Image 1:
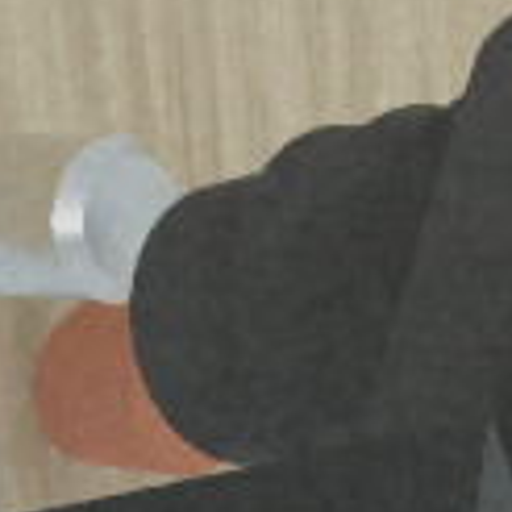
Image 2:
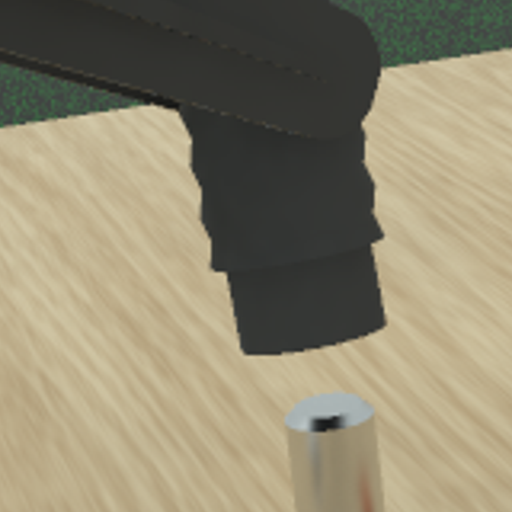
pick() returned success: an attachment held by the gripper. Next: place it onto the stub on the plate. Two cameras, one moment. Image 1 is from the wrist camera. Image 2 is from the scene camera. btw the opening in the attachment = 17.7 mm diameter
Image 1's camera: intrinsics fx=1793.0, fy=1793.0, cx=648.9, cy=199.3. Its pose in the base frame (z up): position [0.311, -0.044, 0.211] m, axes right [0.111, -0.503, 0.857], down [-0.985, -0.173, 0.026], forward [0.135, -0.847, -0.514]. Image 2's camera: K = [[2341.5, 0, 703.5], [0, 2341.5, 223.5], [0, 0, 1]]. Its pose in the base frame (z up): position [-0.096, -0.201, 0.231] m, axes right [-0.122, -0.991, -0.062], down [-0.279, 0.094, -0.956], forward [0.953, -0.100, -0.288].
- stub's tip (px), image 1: (134, 219)
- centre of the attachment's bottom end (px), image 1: (241, 323)
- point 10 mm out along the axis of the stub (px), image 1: (207, 223)
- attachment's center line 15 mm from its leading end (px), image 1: (356, 302)
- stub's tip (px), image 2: (328, 404)
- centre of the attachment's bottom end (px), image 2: (314, 338)
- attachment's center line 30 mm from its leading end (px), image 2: (283, 179)
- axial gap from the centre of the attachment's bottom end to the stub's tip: 17 mm
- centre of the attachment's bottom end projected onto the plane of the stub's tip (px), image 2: (324, 423)
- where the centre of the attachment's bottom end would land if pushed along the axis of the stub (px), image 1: (117, 312)
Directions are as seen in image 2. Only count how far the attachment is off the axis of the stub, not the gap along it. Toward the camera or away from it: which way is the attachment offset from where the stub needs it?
Toward
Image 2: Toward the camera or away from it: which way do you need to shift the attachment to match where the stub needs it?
Away
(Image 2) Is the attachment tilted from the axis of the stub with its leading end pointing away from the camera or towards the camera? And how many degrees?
towards, 10°
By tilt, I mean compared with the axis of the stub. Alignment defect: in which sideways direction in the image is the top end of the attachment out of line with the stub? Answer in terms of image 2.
Left
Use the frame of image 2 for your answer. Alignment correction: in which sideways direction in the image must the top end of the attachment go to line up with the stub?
Right
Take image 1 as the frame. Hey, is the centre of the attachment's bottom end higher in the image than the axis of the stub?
no
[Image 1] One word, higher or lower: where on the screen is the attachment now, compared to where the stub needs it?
lower
